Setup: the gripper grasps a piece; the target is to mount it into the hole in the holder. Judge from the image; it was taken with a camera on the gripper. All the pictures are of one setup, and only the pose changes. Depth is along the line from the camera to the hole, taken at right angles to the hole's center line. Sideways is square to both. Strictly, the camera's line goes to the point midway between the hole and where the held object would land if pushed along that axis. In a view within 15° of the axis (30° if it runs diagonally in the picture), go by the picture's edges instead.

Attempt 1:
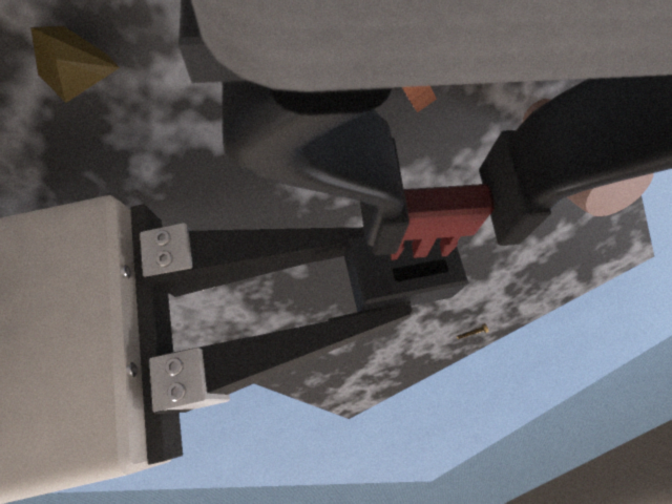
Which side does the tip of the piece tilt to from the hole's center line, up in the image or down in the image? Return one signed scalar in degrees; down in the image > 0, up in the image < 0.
-1.4
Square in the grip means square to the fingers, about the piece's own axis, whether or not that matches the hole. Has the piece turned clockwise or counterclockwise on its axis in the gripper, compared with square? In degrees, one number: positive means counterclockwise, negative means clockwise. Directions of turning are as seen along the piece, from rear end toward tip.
-1.6
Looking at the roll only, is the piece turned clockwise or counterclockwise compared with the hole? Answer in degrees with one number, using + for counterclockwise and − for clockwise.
-8.3
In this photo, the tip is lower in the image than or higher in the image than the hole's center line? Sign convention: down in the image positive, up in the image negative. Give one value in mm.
0.7
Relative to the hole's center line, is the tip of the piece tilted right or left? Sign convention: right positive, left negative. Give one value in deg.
4.1
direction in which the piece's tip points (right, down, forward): [0.02, 0.32, 0.95]

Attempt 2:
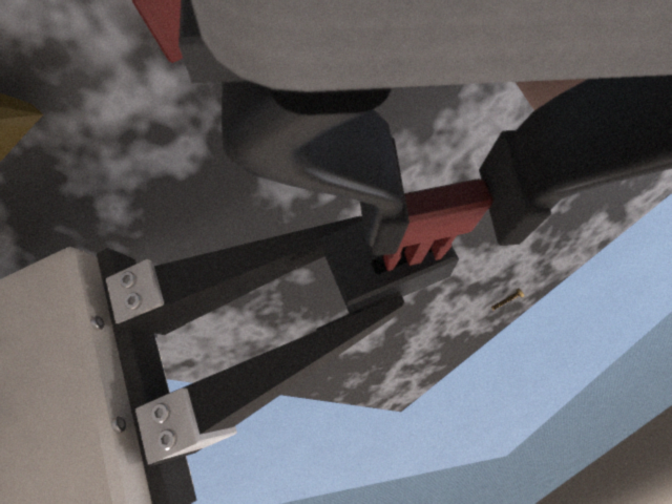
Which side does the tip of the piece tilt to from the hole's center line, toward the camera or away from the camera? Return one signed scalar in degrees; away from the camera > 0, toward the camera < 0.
-5.5
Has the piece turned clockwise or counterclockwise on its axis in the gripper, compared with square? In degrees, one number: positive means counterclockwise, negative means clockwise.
8.4
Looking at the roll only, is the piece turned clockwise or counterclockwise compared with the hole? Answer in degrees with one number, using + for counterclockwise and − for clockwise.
-8.0
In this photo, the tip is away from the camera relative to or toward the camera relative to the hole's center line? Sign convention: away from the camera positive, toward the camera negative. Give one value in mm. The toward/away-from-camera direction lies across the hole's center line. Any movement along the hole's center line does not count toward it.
-1.4
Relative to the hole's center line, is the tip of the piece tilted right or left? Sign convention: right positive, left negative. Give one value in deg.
-7.1
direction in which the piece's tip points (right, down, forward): [-0.04, 0.39, 0.92]

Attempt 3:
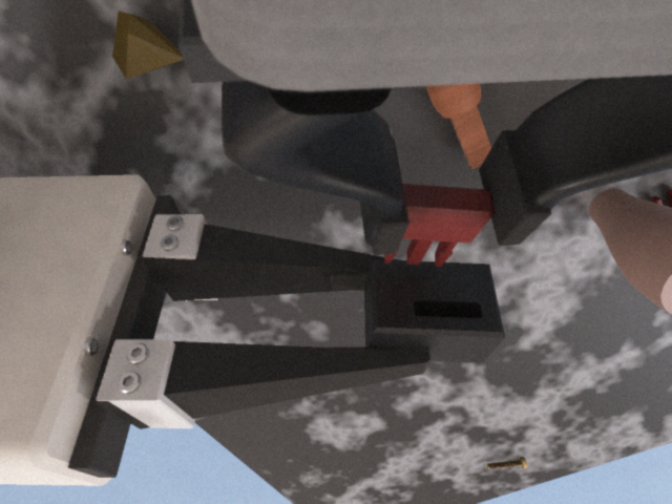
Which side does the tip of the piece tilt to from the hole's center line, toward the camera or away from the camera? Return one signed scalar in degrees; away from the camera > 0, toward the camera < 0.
10.6
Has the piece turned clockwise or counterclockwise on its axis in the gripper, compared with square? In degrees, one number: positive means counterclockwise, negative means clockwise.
-8.8
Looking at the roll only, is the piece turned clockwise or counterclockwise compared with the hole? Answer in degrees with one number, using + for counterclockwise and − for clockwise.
-1.6
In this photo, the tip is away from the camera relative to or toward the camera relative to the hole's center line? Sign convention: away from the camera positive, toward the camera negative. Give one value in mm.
8.8
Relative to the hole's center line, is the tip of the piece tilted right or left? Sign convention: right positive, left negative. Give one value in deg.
-4.9
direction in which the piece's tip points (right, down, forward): [-0.04, 0.39, 0.92]

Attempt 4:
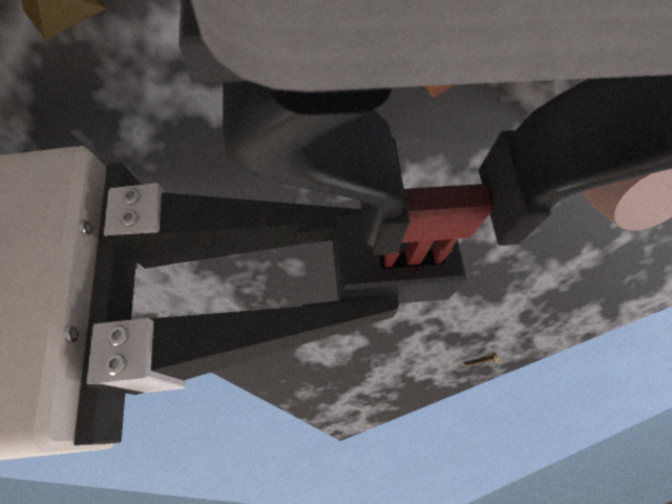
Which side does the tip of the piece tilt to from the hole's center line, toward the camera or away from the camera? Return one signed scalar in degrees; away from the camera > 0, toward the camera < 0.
0.0
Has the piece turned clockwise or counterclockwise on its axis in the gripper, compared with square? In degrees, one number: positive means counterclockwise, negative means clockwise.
0.0
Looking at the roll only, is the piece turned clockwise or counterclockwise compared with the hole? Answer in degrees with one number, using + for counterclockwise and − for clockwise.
0.0
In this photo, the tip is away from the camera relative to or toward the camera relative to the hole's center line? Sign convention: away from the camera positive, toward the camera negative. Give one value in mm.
0.0
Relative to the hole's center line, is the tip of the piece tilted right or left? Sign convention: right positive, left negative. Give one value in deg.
0.0
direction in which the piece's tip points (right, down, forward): [-0.04, 0.39, 0.92]

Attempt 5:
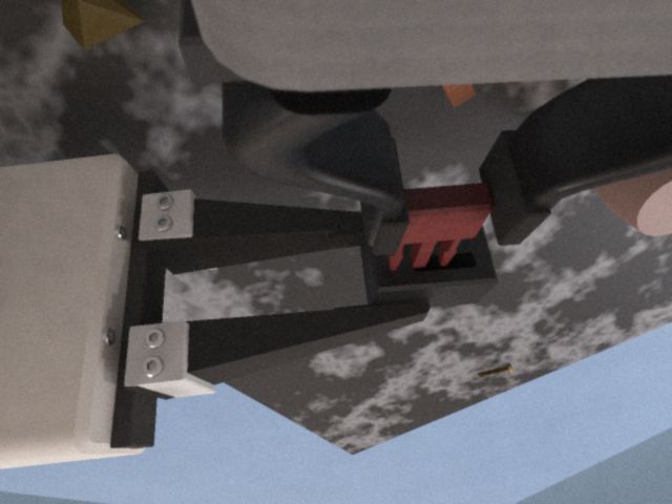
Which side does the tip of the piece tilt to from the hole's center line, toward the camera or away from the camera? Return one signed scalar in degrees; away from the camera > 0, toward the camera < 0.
1.4
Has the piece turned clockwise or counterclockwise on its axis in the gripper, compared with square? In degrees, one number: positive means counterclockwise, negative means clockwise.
0.0
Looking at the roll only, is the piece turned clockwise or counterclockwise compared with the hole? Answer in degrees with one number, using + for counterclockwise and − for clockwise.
0.0
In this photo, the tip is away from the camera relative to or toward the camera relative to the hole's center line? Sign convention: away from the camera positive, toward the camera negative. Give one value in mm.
-5.3
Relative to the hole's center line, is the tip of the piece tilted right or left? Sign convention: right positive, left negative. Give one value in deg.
1.7
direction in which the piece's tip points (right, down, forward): [0.00, 0.42, 0.91]

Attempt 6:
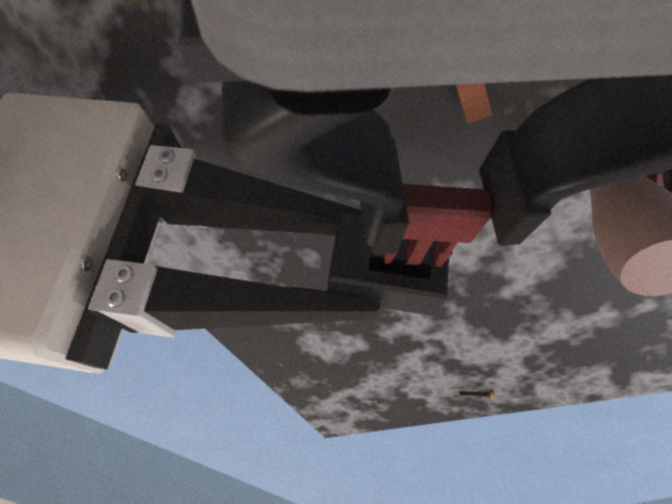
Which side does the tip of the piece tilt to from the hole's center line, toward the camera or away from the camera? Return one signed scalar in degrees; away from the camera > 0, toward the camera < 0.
0.0
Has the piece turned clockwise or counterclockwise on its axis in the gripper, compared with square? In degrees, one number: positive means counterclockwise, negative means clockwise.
-8.8
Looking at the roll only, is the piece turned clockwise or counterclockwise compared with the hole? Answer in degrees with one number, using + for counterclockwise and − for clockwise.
5.3
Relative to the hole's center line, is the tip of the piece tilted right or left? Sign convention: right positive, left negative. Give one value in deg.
0.0
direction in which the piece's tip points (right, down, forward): [-0.04, 0.39, 0.92]
